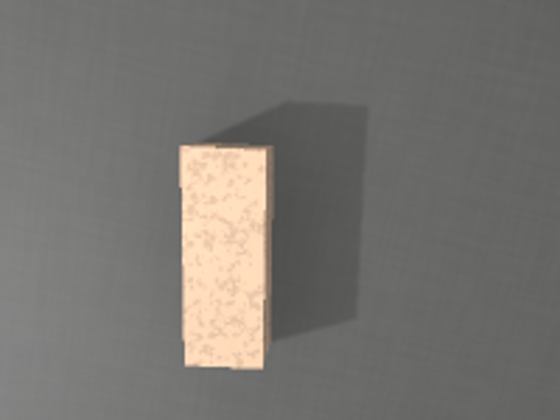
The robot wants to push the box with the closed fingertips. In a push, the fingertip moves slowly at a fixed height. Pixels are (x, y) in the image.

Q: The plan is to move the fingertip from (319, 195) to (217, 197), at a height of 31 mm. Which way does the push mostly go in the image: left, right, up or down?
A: left

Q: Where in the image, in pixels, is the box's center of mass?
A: (229, 254)

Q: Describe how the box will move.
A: It slides, and turns counterclockwise by about 35° (seen from above).
